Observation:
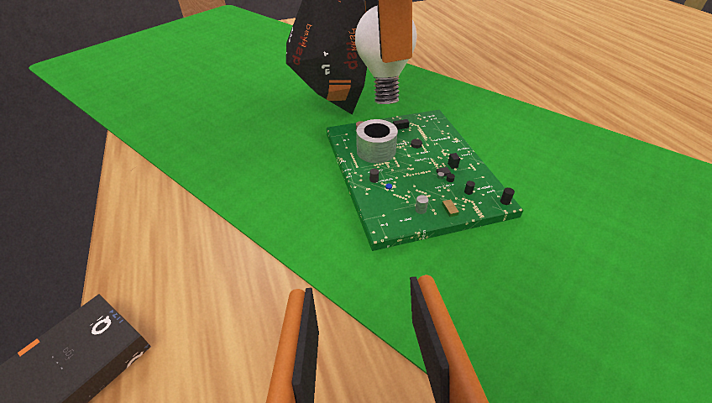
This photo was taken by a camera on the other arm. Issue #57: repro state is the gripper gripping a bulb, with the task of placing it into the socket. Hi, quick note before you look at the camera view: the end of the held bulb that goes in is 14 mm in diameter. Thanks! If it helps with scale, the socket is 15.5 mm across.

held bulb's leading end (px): (386, 101)
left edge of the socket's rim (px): (363, 129)
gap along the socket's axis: 18.0 mm
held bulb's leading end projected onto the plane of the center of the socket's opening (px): (385, 129)
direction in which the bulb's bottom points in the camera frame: [0.06, 0.89, 0.45]
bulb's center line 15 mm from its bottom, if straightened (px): (388, 76)

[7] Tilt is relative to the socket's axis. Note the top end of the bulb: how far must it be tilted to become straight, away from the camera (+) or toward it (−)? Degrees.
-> -18°

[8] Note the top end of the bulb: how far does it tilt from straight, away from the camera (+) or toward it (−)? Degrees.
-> 18°
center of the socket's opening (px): (376, 130)
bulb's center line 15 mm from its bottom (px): (386, 73)
